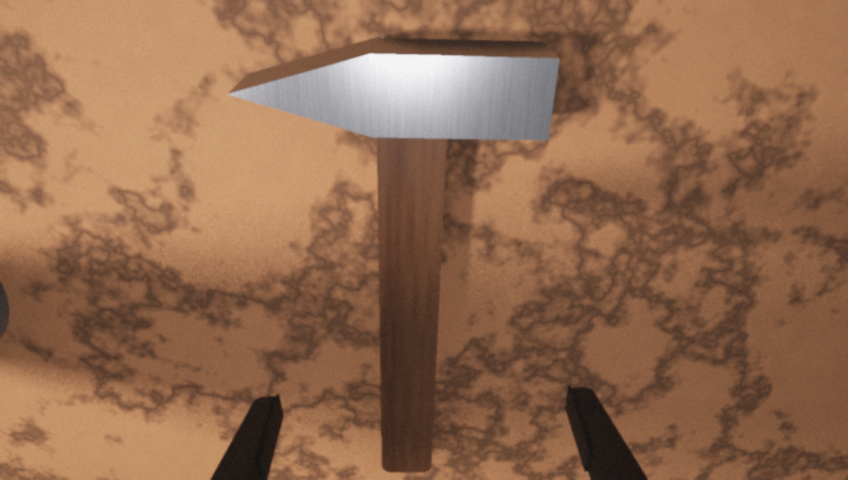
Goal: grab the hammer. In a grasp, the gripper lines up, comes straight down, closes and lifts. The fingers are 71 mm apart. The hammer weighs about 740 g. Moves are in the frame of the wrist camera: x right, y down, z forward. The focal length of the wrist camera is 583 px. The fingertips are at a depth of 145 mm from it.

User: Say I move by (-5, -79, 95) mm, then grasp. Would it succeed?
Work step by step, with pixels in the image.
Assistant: Open fingertips: (325, 147) and (497, 142)
Their height above the table: 11 mm
Way in: clear.
The fingers overlap it by 12 mm from their tips.
Width at the pads: 27 mm
Once gripped, the pads press on it head-on.
Weight: about 740 g
Center of mass: (421, 115), 15 mm horizontally from the middle of where it's gripped
The pads can hold that.
Answer: Yes.
